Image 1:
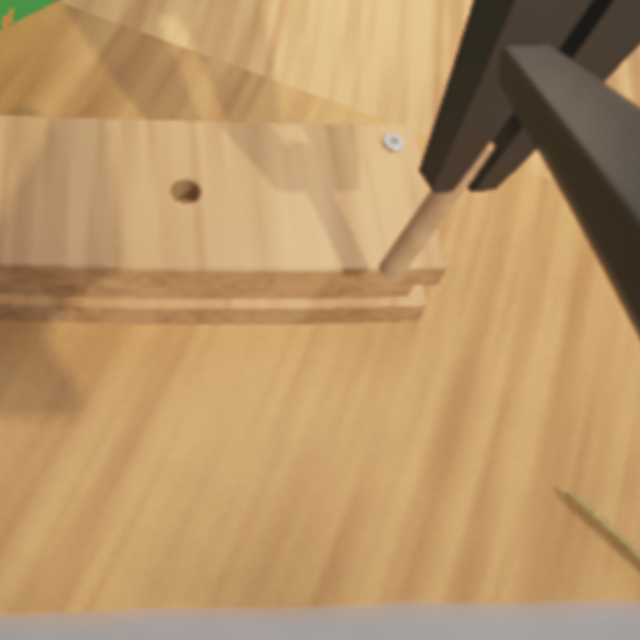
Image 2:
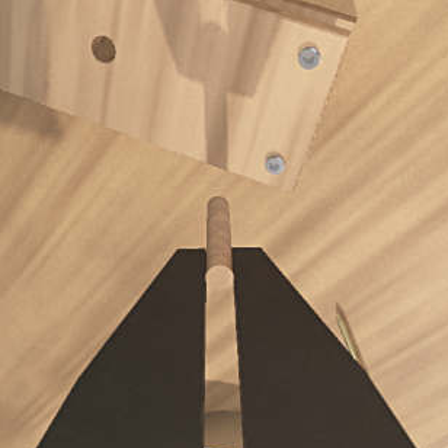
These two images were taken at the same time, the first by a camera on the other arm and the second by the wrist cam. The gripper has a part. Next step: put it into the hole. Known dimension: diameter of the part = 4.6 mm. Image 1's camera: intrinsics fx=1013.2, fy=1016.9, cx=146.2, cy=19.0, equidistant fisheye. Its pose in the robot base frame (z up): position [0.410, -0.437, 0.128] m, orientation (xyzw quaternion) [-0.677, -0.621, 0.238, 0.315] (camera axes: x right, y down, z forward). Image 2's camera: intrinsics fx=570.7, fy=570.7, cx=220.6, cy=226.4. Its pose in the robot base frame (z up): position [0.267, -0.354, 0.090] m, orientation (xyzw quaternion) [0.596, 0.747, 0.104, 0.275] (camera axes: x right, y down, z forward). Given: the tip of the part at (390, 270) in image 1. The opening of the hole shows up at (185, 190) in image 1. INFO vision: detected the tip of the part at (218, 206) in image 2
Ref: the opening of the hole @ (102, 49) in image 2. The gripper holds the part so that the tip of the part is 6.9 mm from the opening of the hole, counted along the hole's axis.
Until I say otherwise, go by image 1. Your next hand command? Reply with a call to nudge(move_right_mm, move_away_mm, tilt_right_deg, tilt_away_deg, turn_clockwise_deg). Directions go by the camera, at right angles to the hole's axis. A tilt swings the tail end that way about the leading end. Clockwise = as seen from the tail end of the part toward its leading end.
nudge(-38.5, 9.1, -11, -14, 0)
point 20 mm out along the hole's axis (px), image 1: (197, 118)
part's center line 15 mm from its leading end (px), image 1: (433, 209)
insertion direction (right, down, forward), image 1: [-0.07, 0.72, 0.69]
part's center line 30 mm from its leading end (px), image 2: (219, 277)
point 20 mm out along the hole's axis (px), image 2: (50, 75)
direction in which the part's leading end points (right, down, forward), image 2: [-0.01, -0.42, 0.91]
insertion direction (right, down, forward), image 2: [0.29, -0.48, 0.83]
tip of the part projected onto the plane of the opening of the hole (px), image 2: (227, 191)
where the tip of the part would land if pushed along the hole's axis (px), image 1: (379, 292)

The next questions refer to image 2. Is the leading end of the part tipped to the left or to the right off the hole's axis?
left

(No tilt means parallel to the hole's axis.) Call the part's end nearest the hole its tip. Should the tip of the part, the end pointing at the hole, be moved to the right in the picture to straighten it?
Yes
